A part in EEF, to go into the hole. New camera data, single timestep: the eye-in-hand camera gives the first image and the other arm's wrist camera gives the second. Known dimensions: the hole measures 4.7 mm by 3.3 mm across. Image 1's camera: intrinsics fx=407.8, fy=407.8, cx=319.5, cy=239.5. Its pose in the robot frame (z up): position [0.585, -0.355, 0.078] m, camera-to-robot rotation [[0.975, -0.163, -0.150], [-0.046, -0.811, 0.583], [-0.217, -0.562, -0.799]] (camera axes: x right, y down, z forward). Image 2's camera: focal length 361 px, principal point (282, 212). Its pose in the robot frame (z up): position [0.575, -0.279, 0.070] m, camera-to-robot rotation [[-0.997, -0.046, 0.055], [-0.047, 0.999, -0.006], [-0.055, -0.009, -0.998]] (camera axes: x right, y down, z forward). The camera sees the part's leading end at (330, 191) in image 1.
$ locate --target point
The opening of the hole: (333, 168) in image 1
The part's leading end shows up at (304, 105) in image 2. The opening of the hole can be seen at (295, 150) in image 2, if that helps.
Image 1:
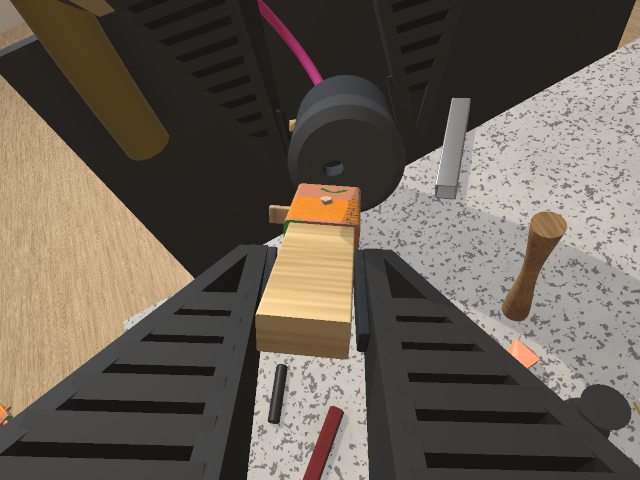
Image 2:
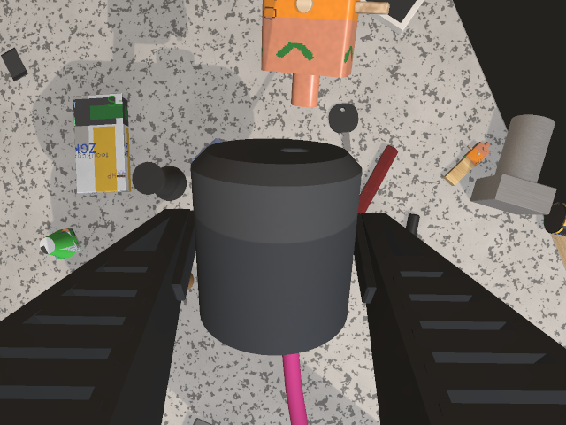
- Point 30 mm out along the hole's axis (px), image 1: (332, 246)
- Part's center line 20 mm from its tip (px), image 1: (322, 234)
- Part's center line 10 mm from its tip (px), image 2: (309, 33)
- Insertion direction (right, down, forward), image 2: [-0.03, 0.94, 0.34]
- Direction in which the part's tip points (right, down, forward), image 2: [-0.05, 0.89, 0.46]
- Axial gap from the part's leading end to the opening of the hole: 7 mm
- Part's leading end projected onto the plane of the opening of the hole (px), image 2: (302, 148)
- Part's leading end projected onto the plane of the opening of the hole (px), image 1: (330, 178)
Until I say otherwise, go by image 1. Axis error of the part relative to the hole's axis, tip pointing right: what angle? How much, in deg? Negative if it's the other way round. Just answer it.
3.4
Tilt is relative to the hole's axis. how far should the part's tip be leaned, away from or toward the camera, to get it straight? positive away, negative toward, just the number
-6.6°
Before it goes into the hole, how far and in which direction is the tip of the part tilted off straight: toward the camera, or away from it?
6.6° away from the camera
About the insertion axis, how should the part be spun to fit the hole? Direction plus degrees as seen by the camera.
CCW 19.1°
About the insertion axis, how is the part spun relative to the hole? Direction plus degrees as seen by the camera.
CW 19.1°
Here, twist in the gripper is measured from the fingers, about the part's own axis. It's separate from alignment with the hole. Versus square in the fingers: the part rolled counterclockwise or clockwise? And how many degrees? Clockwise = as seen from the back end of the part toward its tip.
0.4 degrees clockwise
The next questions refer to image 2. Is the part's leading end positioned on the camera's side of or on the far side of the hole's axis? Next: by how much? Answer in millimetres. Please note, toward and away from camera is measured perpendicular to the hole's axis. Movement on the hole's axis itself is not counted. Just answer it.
2 mm to the far side
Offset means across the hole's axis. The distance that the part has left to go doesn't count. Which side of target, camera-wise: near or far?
Far.
